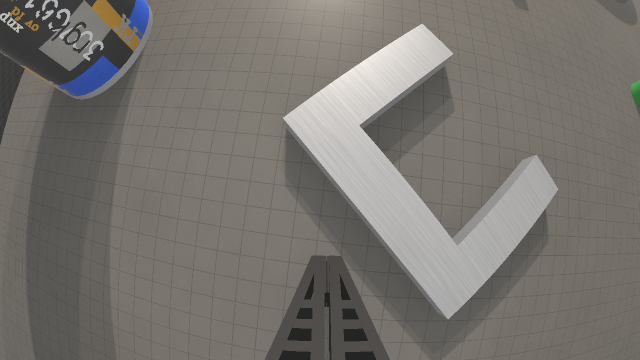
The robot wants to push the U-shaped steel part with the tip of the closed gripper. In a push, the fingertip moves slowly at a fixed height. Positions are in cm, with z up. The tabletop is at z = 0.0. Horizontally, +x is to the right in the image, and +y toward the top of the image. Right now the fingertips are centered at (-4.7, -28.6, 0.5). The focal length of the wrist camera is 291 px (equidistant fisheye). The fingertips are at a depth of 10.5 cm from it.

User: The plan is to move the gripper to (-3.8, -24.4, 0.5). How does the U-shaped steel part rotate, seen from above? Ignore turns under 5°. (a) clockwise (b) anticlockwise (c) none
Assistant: a
